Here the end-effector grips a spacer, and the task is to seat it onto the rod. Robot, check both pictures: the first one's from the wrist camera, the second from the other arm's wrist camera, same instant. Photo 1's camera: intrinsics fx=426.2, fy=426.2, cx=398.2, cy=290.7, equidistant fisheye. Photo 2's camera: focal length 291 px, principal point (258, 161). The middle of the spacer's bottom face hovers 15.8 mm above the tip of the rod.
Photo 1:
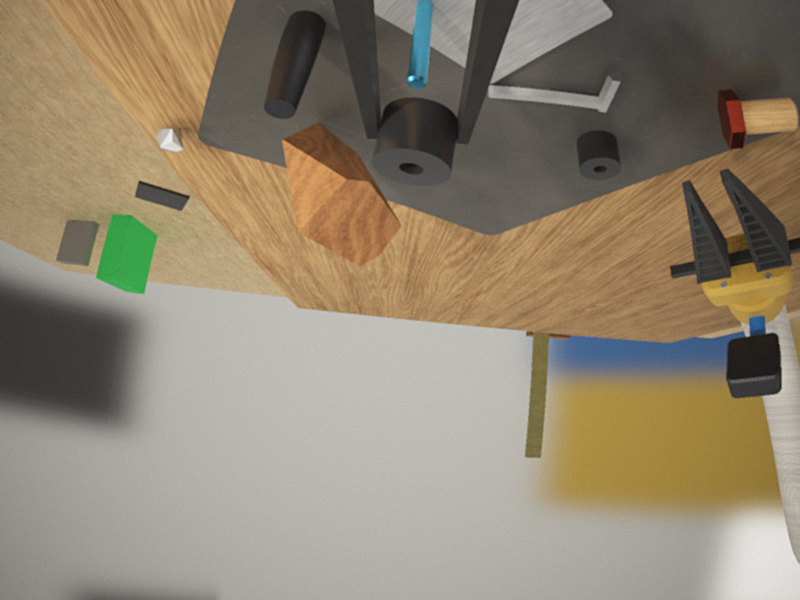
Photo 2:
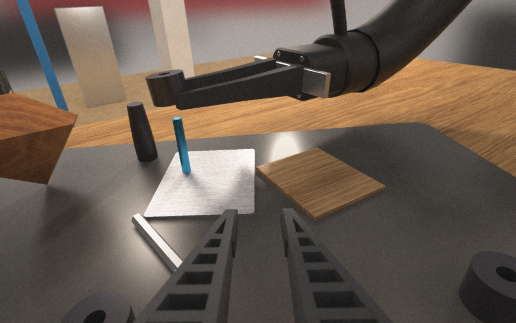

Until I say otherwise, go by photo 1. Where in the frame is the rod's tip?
(416, 84)

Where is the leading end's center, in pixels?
(420, 119)

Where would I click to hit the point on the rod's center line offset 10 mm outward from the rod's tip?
(414, 103)

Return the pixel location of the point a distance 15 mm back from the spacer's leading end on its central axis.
(414, 152)

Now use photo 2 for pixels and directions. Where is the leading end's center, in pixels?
(171, 101)

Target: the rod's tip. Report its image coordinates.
(176, 118)

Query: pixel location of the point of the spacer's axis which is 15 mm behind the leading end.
(166, 82)

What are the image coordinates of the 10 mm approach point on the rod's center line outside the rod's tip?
(174, 106)

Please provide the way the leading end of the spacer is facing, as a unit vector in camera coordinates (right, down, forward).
[0.14, 0.88, 0.46]

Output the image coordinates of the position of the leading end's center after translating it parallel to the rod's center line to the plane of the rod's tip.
(175, 119)

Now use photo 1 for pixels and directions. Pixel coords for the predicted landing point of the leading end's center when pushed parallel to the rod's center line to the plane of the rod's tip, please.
(423, 88)

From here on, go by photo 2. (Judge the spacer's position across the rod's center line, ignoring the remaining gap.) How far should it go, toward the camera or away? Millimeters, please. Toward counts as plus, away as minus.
-3.3 mm

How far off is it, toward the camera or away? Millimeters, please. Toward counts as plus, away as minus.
+3.3 mm

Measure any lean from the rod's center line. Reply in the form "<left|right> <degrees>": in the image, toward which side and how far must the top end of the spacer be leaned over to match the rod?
right 5

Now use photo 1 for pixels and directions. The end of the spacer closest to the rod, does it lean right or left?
It leans right.

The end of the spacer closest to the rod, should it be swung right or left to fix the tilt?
It should be swung left.
